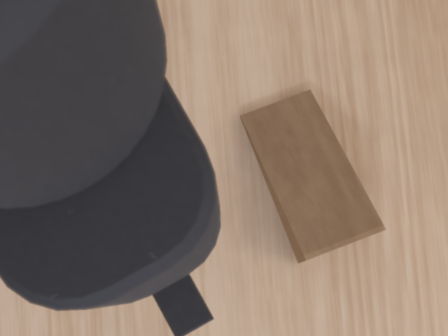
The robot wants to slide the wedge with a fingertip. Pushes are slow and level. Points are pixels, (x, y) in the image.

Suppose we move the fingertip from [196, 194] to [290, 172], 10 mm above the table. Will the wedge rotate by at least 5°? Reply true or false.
true
